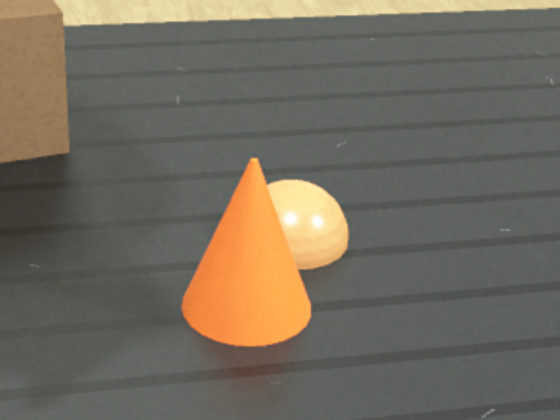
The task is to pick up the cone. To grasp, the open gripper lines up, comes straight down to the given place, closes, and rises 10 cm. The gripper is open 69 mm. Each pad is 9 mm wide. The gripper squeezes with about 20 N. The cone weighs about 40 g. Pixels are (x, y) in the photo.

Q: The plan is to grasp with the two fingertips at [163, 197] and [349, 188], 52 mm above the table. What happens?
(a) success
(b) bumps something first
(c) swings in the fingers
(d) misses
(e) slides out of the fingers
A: a
